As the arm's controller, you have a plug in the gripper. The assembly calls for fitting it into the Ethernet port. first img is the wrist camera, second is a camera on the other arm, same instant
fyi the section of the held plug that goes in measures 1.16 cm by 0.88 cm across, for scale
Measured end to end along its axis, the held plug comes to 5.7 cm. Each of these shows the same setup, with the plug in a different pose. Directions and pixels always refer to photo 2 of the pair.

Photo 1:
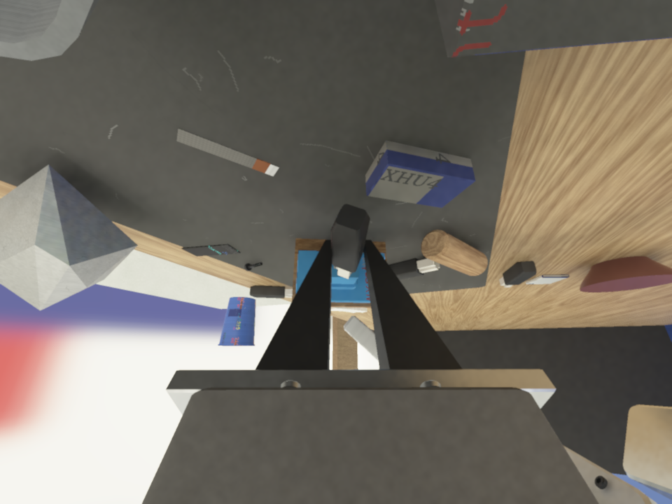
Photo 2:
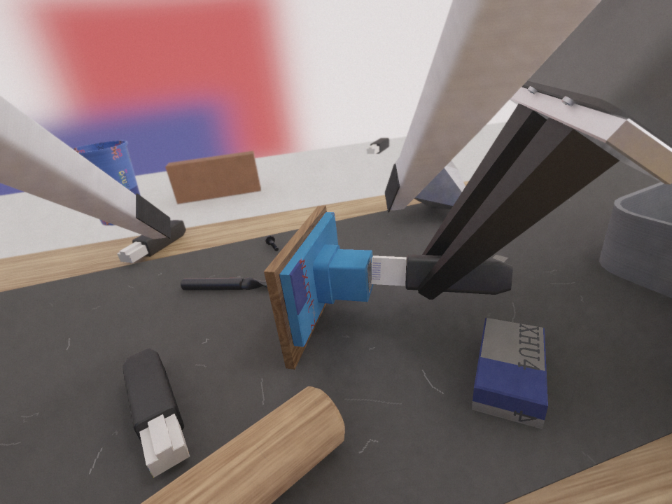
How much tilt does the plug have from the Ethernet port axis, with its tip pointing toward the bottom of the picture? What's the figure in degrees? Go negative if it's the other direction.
0

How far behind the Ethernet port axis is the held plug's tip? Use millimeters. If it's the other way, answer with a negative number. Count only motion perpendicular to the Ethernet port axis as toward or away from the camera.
-3.0
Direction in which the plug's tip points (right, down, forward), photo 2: [-0.99, -0.04, 0.16]
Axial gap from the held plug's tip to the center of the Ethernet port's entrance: 1.3 mm

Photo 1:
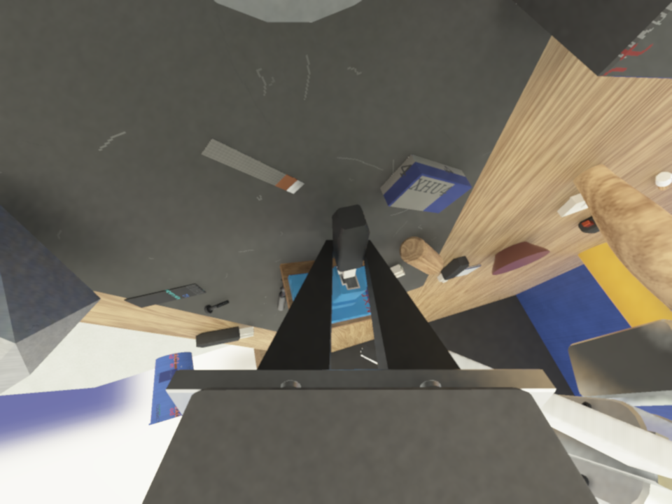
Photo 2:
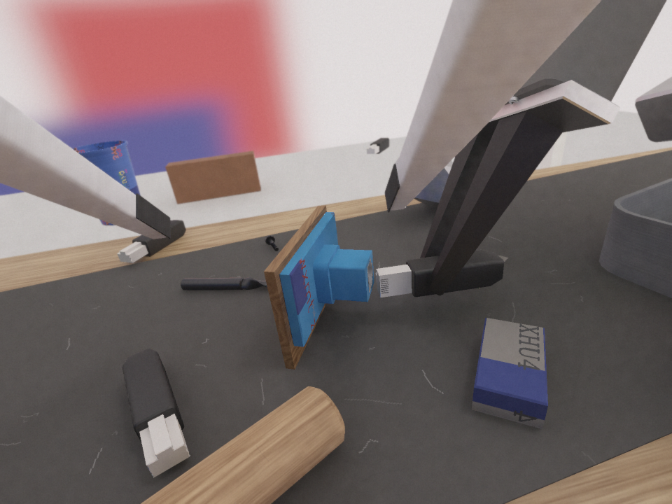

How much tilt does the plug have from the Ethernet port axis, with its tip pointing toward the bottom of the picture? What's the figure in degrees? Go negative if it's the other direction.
+11

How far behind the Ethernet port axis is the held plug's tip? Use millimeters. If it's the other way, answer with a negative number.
+4.6
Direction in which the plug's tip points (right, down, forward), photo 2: [-0.99, 0.14, -0.05]
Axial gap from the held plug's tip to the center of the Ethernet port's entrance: 3.1 mm

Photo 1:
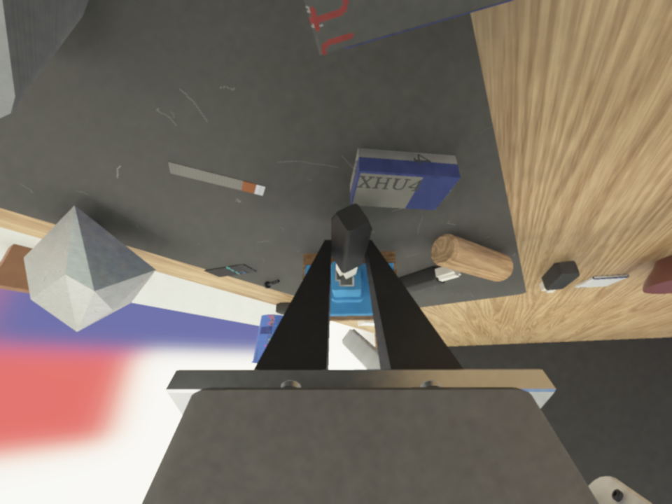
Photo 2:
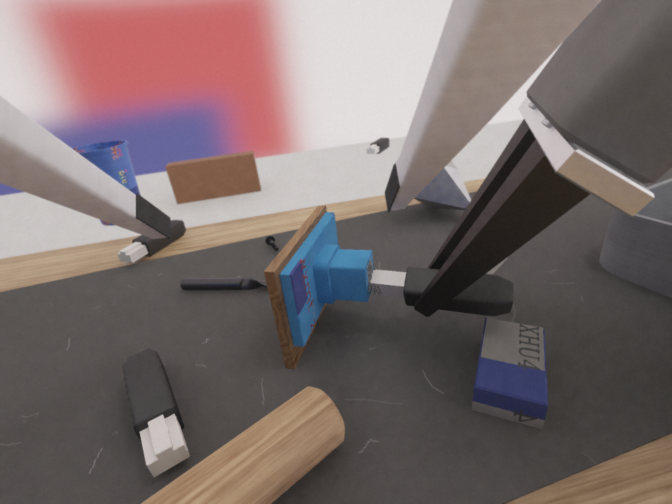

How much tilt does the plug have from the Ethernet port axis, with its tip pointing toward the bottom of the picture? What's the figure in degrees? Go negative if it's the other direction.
-3

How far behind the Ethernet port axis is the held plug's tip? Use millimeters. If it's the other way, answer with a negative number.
+2.0
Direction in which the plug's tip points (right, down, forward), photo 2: [-0.94, -0.08, 0.34]
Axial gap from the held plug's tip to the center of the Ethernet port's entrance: 1.5 mm

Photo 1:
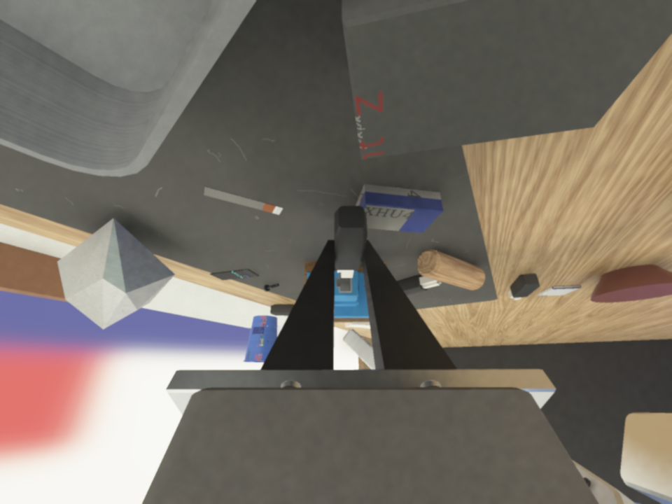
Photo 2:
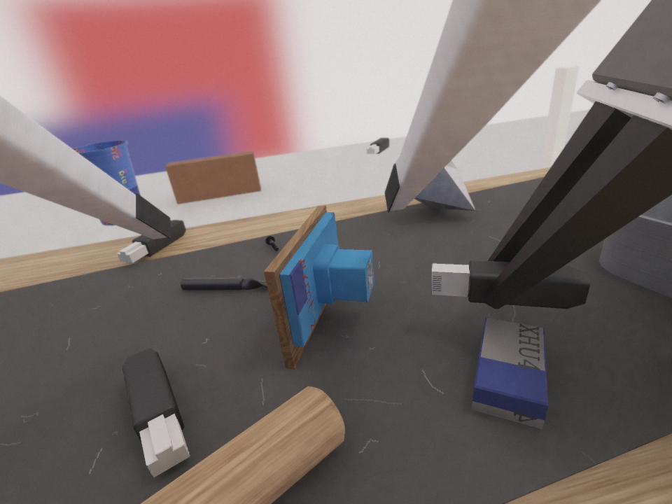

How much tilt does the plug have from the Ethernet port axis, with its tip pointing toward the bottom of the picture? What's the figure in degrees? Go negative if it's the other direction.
0

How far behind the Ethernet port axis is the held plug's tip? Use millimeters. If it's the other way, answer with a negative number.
0.0
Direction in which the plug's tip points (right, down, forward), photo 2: [-0.96, -0.03, 0.28]
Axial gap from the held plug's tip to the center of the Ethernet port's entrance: 27.0 mm

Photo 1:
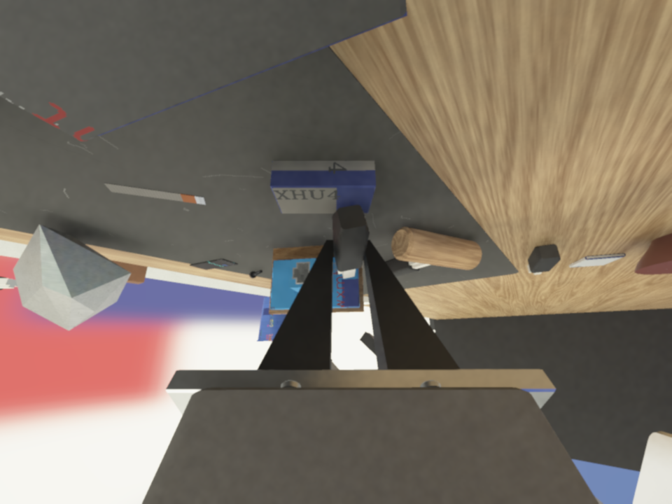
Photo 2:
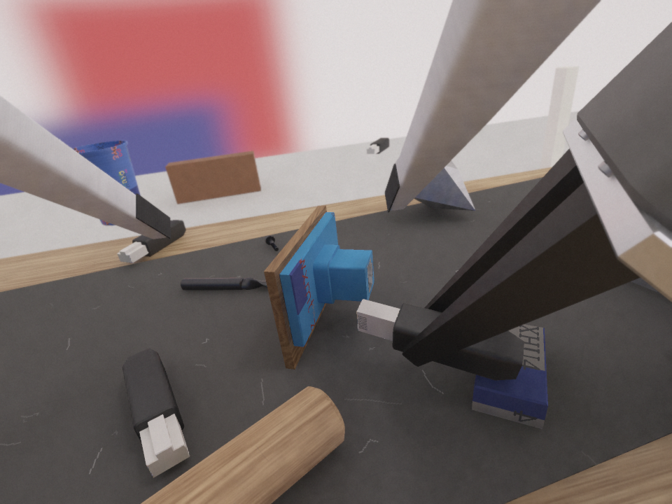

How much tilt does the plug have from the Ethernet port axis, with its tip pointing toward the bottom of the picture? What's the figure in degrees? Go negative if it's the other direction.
-10

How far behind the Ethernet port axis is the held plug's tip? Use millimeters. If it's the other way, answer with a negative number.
-21.6
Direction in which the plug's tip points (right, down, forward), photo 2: [-0.91, -0.20, 0.35]
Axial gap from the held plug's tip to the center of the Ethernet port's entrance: 1.1 mm

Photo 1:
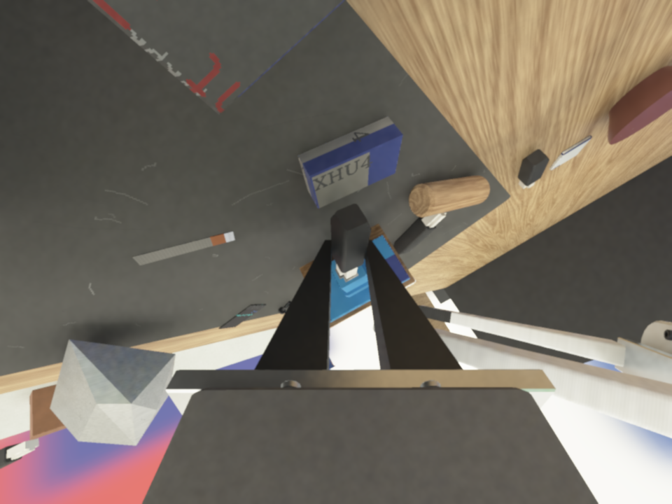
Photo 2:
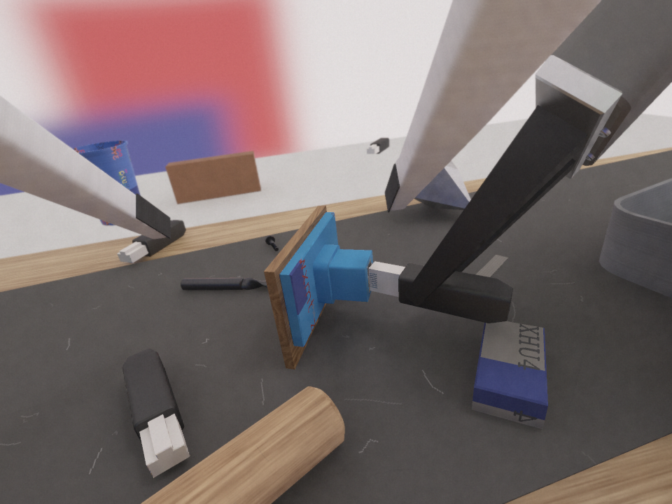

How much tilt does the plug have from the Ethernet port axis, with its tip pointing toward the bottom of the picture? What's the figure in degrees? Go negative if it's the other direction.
-8

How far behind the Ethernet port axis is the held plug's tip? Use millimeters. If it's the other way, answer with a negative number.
0.0
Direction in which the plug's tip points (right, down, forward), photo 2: [-0.87, -0.16, 0.47]
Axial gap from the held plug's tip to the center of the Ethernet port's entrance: 0.9 mm
